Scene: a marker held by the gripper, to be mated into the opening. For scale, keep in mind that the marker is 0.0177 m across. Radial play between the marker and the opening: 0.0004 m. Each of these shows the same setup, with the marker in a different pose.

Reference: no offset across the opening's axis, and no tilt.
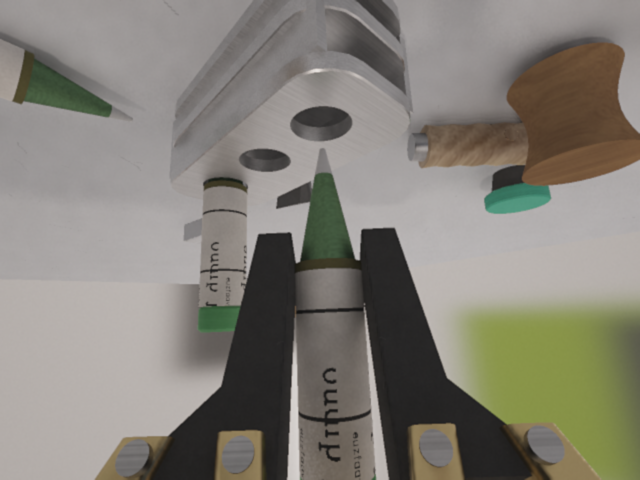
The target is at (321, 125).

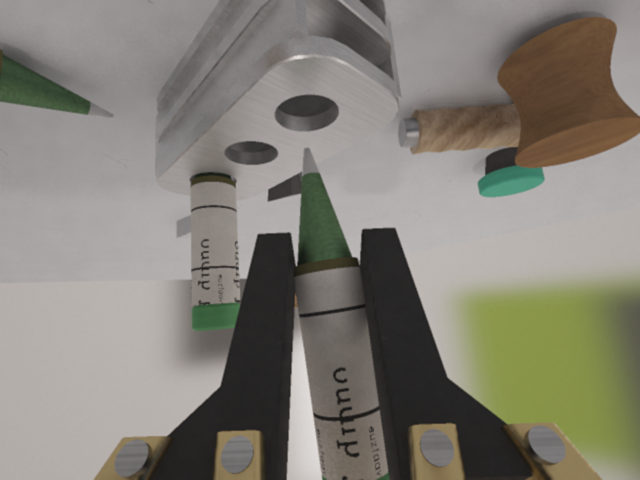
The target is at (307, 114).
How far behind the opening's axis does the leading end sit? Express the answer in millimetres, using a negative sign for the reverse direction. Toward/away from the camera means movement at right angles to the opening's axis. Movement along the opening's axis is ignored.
2.3
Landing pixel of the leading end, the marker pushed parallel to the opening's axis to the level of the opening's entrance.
(304, 119)

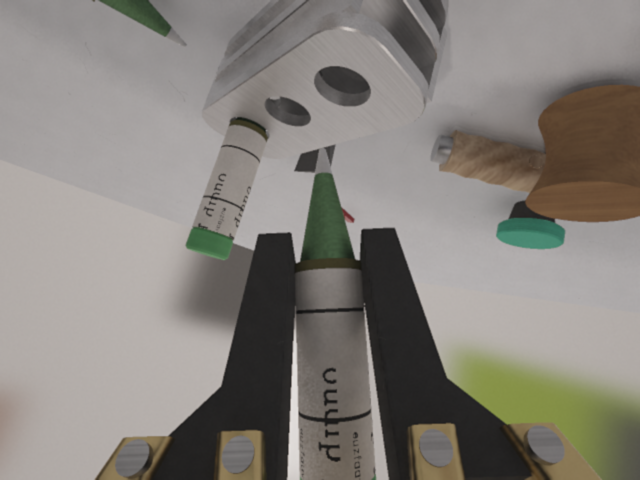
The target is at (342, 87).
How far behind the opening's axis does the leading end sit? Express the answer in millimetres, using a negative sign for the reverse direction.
-3.5
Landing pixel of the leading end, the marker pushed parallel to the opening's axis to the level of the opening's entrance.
(342, 80)

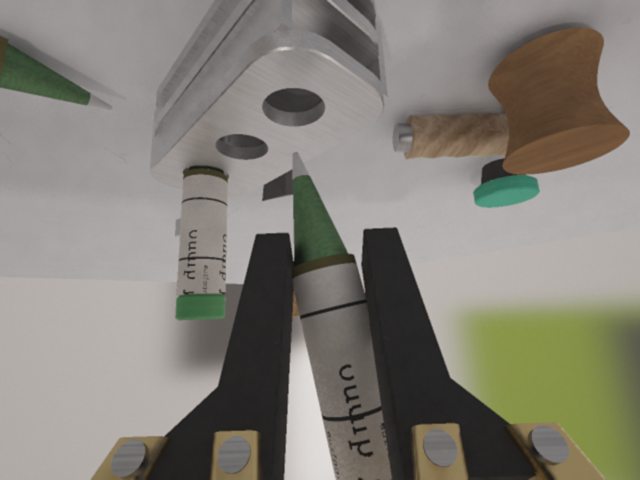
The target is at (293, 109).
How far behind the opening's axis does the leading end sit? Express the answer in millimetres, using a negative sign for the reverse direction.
2.4
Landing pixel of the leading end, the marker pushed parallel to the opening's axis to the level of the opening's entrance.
(294, 113)

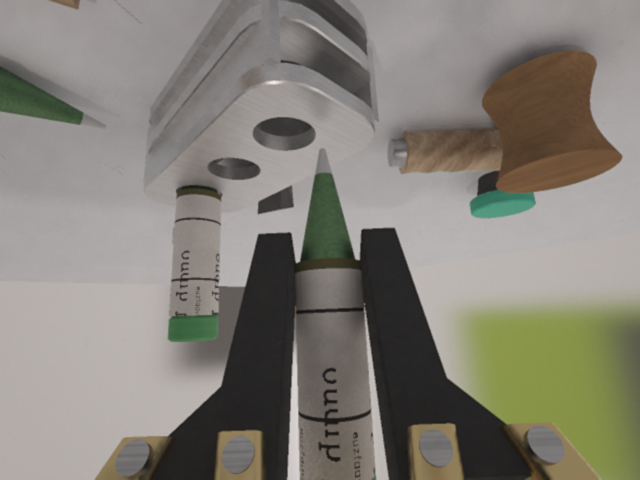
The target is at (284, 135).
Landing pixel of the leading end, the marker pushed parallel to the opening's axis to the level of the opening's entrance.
(321, 134)

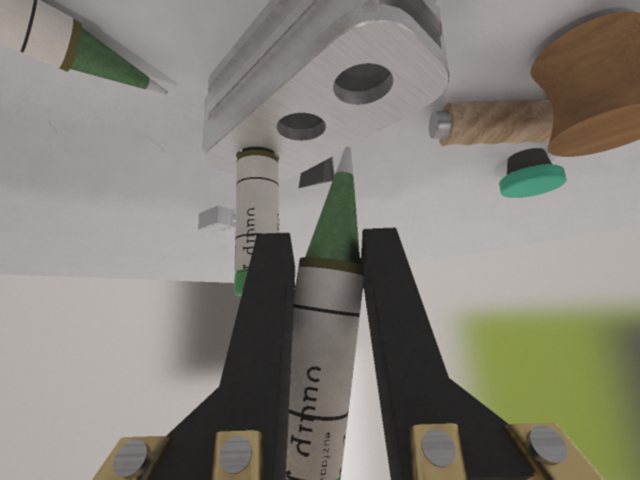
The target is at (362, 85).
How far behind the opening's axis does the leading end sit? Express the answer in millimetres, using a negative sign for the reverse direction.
-2.6
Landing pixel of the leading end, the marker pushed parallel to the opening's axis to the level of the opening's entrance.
(343, 82)

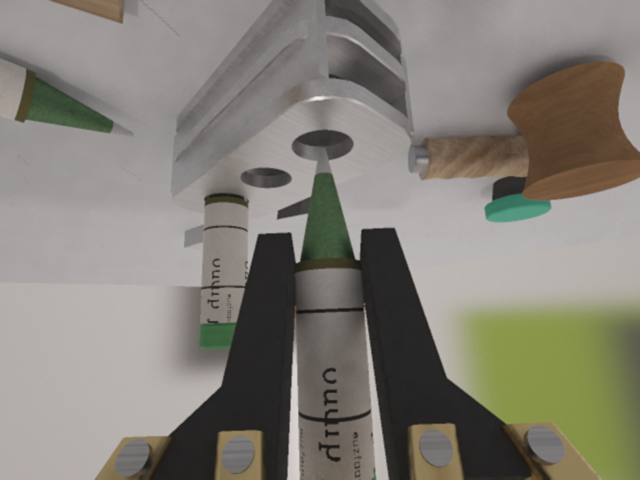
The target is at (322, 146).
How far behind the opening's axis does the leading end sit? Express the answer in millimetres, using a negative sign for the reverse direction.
-1.7
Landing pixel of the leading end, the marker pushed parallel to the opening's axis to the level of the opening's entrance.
(322, 143)

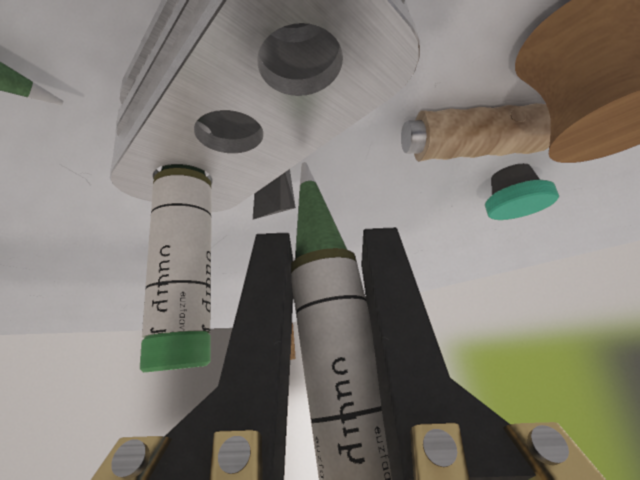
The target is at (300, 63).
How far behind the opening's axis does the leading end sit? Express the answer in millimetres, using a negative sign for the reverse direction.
33.5
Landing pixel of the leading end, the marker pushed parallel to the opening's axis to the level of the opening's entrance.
(303, 154)
